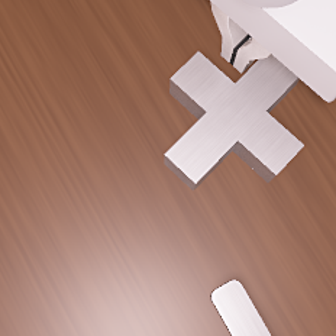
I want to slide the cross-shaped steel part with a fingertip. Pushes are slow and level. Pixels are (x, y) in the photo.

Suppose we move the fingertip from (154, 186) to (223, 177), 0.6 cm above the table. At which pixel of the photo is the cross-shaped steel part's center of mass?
(233, 118)

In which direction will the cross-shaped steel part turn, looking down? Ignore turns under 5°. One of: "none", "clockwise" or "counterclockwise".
counterclockwise
